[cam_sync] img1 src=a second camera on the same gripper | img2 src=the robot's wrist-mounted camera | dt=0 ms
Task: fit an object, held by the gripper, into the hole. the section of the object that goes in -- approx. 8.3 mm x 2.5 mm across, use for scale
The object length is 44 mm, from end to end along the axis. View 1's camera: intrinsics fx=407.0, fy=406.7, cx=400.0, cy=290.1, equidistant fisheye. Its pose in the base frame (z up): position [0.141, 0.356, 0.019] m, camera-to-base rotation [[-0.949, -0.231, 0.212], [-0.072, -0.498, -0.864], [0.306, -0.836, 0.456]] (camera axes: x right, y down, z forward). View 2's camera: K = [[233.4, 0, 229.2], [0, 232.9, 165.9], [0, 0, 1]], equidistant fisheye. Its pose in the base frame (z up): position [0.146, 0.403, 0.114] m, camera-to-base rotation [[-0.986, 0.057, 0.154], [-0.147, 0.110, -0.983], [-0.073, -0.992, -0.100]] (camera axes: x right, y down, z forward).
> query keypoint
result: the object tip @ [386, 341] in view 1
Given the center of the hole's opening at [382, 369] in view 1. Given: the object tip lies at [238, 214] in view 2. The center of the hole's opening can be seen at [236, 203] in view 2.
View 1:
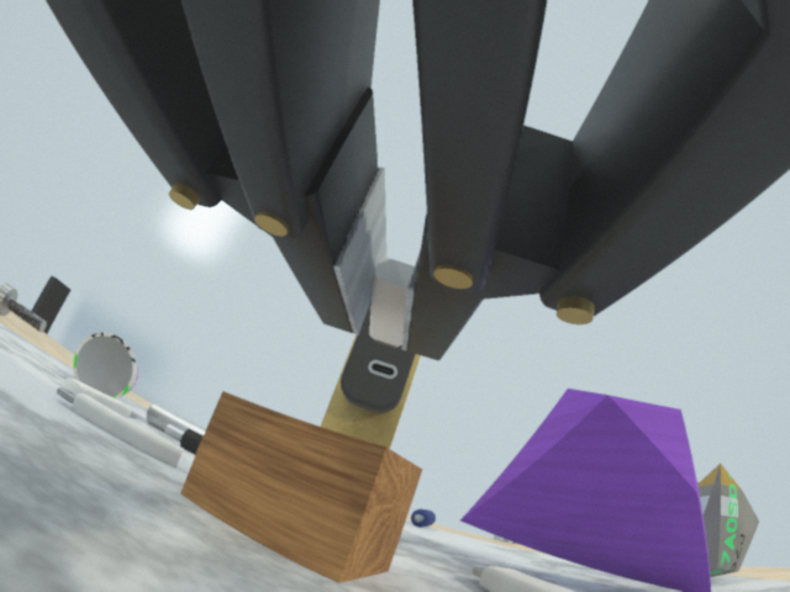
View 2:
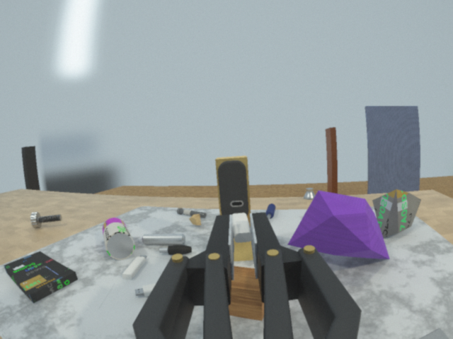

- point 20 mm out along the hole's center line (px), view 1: [383, 352]
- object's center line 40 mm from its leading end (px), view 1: [397, 281]
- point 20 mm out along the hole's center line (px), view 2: [237, 210]
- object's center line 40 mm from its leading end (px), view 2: [242, 235]
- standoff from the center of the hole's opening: 0.0312 m
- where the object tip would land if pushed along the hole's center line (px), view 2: [238, 203]
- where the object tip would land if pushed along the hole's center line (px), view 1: [385, 369]
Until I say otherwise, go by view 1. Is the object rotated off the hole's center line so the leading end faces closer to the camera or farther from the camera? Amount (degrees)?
farther, 1°
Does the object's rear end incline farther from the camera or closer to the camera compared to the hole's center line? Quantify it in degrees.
closer, 1°
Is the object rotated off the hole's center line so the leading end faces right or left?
left
